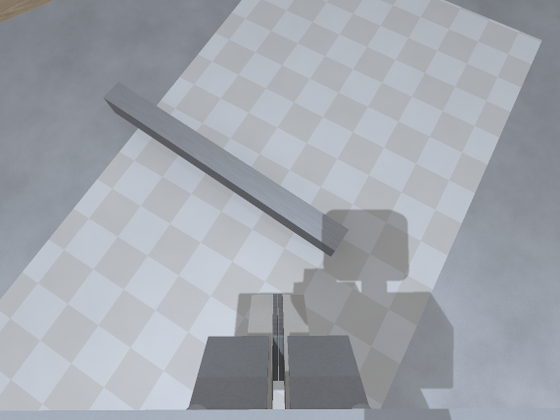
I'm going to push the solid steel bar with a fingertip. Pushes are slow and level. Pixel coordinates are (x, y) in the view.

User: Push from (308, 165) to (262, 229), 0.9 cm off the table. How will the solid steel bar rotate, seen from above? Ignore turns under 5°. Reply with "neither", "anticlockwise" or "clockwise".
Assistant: clockwise

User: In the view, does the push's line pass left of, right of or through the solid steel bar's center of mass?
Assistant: Right of it

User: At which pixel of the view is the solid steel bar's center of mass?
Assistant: (219, 165)

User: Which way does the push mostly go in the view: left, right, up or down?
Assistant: down
